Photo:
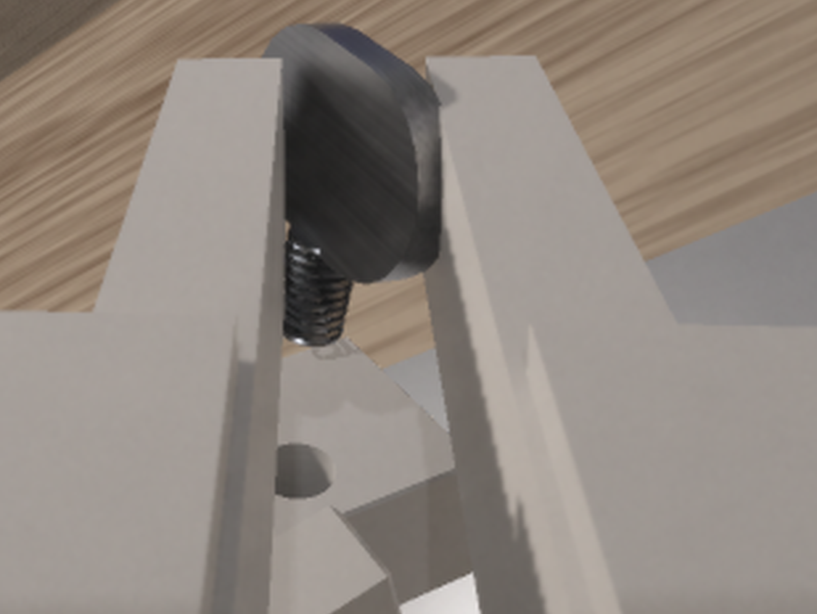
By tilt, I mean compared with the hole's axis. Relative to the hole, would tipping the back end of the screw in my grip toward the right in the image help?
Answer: No

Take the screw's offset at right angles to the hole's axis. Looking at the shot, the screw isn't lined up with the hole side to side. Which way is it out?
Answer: Right

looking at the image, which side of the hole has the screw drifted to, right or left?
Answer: right
